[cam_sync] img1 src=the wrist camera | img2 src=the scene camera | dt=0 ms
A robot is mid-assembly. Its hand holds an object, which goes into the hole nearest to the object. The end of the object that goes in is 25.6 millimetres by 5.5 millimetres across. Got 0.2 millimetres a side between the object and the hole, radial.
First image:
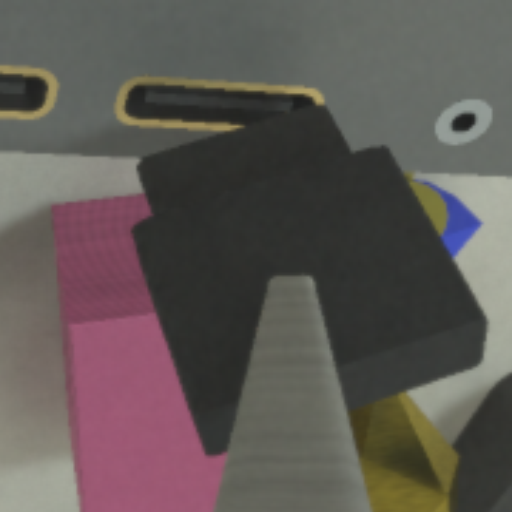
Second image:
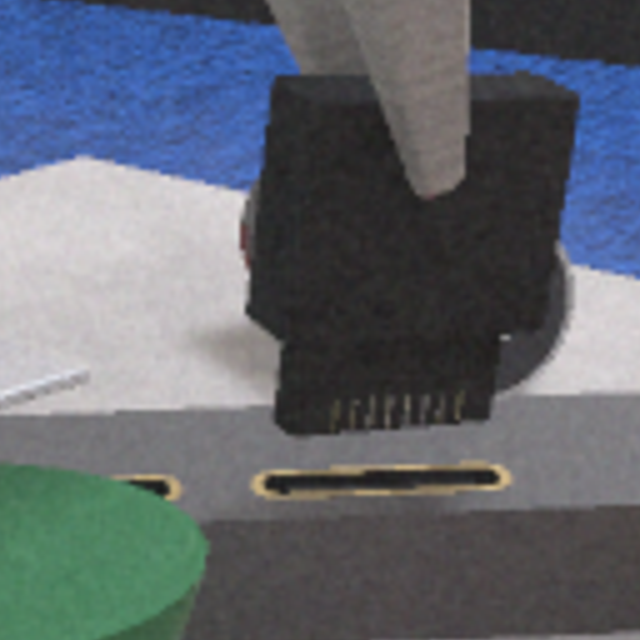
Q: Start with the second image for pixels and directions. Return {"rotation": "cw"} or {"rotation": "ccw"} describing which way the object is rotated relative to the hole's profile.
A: {"rotation": "ccw"}
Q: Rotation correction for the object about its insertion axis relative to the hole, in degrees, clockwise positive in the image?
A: +22
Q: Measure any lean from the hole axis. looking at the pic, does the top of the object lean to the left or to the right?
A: right
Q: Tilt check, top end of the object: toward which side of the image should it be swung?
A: Left
